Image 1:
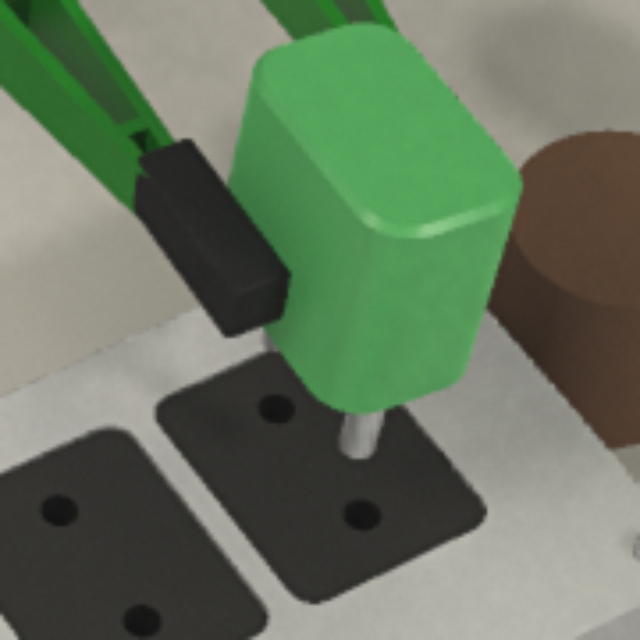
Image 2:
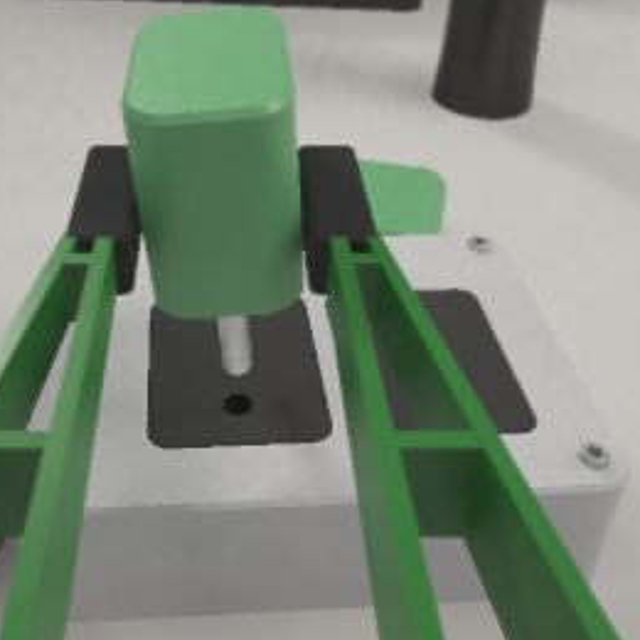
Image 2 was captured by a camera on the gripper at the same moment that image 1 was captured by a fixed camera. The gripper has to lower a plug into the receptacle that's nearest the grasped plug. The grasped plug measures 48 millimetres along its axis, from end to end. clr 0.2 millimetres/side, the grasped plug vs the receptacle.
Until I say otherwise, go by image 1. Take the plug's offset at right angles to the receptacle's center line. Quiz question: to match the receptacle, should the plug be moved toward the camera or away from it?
Toward it
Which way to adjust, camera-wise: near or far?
Near.
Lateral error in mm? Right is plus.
-2.0 mm
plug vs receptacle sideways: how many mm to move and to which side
2.0 mm, right
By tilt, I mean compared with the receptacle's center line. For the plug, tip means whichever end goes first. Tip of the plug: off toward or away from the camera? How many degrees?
Toward, 5°
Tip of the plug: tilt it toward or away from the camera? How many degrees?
Away, 5°
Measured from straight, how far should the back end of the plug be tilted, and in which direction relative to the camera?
5°, toward the camera
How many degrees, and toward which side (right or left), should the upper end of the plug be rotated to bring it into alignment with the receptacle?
3° to the left
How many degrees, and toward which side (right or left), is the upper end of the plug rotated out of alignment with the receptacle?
3° to the right
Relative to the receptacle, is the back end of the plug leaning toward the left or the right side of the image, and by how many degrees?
Toward the right side, 3 degrees
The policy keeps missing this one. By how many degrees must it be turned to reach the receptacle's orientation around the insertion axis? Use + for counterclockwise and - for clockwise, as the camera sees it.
3°
